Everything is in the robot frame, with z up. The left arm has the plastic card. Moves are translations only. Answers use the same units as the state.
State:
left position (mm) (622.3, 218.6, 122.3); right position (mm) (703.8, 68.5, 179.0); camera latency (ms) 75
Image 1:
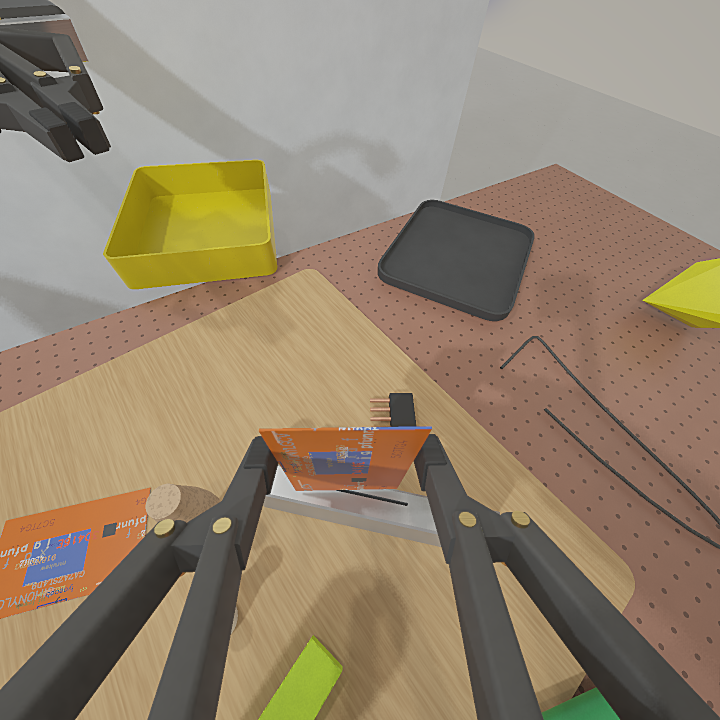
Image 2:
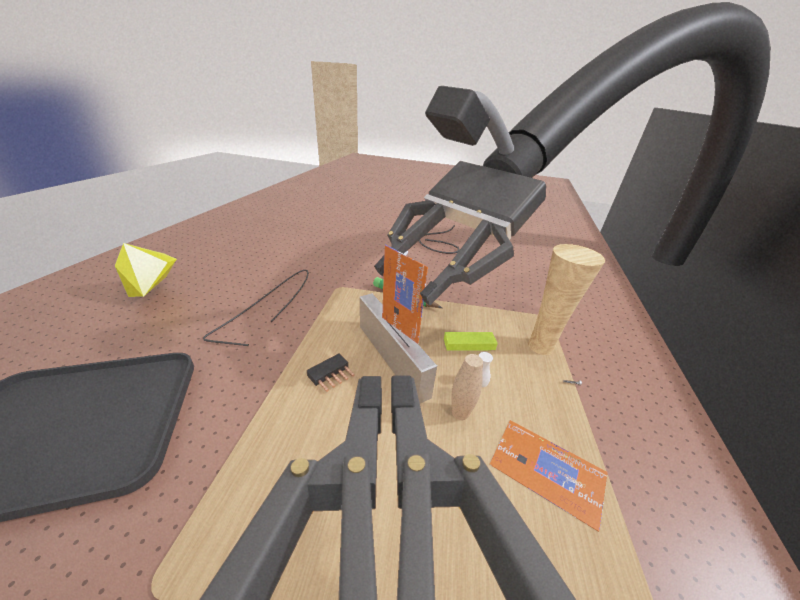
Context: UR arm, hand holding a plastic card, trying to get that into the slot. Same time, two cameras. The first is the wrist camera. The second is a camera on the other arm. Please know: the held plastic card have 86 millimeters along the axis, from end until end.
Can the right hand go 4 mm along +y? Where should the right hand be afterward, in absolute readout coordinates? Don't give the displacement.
(703.8, 72.5, 179.0)
